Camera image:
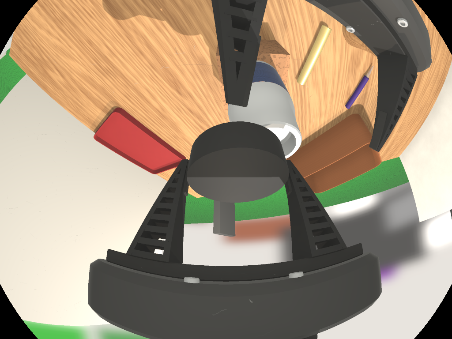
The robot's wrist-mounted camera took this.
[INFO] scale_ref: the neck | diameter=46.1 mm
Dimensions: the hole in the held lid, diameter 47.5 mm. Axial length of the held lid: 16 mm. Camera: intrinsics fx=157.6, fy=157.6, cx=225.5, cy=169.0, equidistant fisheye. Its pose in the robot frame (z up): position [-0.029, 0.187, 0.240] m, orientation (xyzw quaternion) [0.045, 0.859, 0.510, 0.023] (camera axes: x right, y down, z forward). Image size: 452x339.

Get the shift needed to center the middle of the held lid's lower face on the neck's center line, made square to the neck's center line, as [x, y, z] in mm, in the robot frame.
[-21.5, 9.3, 0.0]

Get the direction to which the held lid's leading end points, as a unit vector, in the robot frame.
[0.01, 0.11, -0.99]

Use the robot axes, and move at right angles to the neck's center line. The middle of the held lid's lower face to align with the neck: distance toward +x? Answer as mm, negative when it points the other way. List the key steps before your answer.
Move to the right ≈ 20.2 mm, along [-0.99, -0.12, 0.00]
Move away from the viewer ≈ 11.8 mm, along [-0.12, 0.99, 0.00]
x: 20.2 × -0.99 + 11.8 × -0.12 = -21.4 mm
So: -21.4

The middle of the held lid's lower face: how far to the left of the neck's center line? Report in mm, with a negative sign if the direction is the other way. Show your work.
Leading end at (236, 157), neck at (269, 147)
Gap along the axis ≈ 13.0 mm
Pushed straight on, it lands at (236, 139)
Its miss has a component of 31.8 px to the left
Scale that way ≈ 1.57 px/mm
Offset = 31.8 / 1.57 = 20.3 mm
So: 20.3

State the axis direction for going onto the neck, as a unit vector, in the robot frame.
[0.00, 0.00, -1.00]

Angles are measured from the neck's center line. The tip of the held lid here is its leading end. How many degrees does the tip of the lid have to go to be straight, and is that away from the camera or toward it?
6°, toward the camera

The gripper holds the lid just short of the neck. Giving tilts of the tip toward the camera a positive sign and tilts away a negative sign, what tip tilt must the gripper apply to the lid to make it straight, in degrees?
+6°

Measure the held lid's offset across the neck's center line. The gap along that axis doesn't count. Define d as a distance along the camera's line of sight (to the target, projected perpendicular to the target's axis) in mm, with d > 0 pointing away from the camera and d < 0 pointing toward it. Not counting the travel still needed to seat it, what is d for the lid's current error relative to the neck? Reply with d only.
-11.8

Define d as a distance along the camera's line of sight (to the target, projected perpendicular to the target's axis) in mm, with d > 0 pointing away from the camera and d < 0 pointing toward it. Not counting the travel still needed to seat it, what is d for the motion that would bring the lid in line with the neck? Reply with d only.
11.8

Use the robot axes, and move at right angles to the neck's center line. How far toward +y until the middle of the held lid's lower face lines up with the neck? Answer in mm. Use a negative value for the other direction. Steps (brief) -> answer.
Move to the right ≈ 20.2 mm, along [-0.99, -0.12, 0.00]
Move away from the viewer ≈ 11.8 mm, along [-0.12, 0.99, 0.00]
y: 20.2 × -0.12 + 11.8 × 0.99 = 9.3 mm
So: 9.3

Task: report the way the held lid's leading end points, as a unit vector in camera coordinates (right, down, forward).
[0.00, -0.82, 0.57]

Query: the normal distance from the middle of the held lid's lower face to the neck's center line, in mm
23.4 mm
